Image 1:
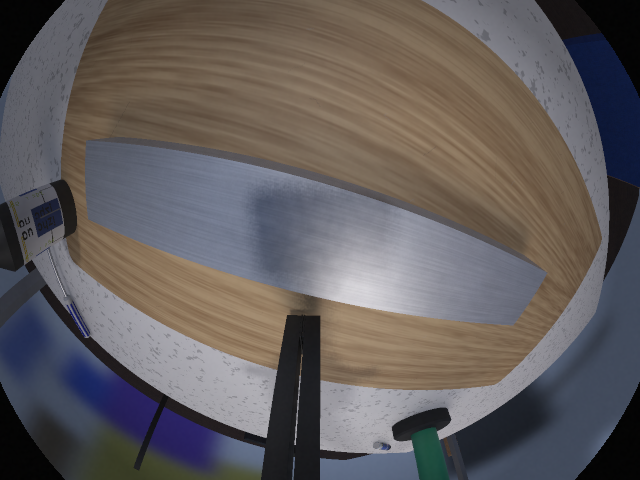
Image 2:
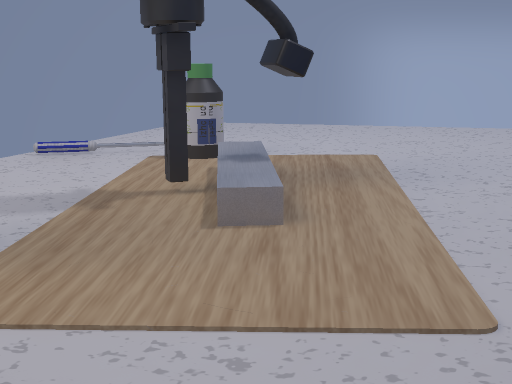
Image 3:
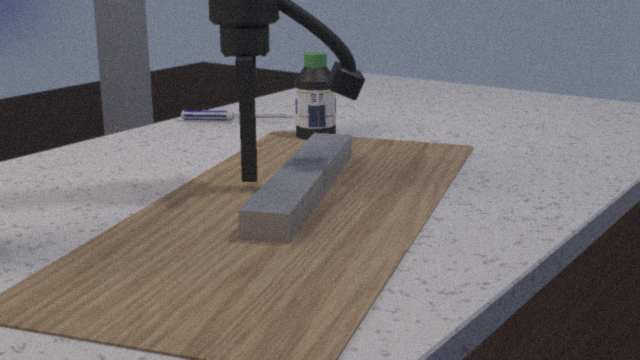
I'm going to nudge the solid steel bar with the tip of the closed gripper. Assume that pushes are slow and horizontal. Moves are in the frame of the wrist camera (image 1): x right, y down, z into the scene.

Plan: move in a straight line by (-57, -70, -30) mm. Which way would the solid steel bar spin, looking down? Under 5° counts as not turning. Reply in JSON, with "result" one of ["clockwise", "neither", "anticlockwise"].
{"result": "clockwise"}
